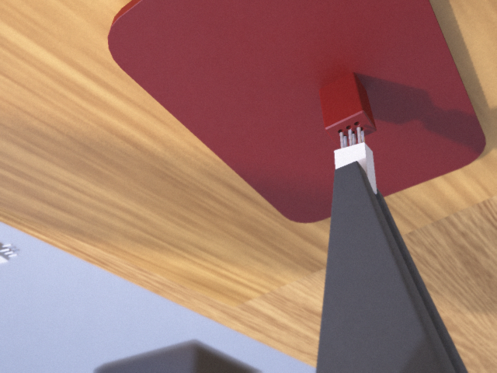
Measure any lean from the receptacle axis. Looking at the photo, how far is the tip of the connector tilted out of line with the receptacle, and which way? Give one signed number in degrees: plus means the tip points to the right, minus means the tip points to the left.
6°
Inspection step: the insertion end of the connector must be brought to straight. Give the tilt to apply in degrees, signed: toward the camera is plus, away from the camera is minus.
-14°
